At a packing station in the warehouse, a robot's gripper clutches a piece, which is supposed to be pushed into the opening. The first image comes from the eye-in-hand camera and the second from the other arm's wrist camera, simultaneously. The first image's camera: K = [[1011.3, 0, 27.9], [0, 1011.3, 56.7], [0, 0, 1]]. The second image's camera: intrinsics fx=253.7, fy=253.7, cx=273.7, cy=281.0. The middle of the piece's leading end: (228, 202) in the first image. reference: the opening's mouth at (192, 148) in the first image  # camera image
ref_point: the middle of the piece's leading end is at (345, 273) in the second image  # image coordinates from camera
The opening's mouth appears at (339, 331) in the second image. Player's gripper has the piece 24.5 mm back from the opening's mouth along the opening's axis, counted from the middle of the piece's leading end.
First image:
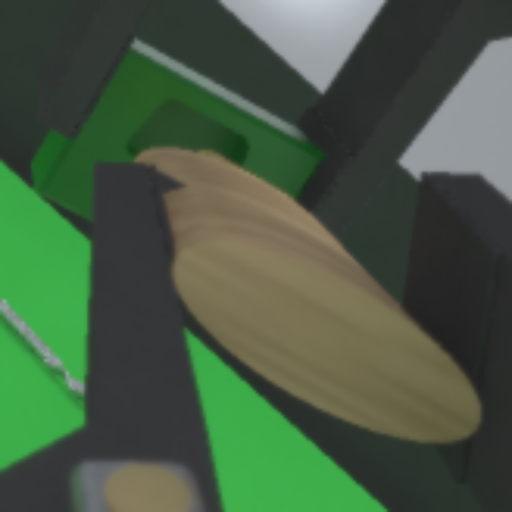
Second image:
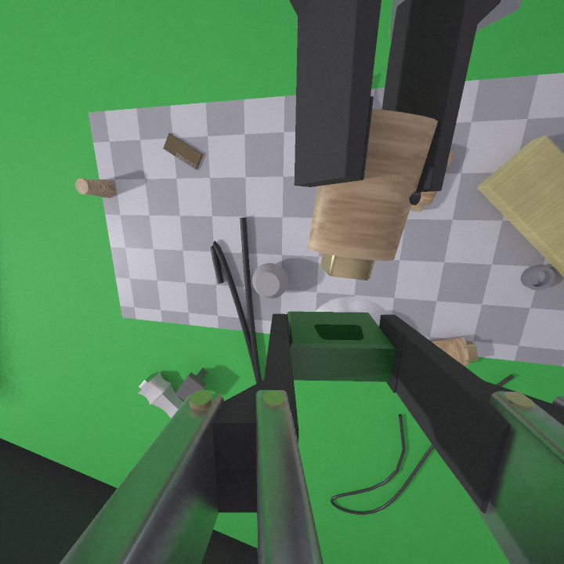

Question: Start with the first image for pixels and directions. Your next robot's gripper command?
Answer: Swing the piece's tail end 4 degrees to the right and 6 degrees toward the bottom of the picture, pivoting on its tip. Then guide it straight in.
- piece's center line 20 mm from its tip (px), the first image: (258, 244)
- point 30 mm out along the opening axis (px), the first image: (238, 216)
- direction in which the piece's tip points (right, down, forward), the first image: [0.02, -0.11, 0.99]
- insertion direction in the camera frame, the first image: [-0.05, -0.21, 0.98]
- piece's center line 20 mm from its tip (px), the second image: (359, 218)
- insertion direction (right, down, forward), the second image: [-0.01, 0.94, 0.34]
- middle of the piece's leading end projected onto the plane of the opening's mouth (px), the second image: (339, 331)
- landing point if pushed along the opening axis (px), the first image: (192, 148)
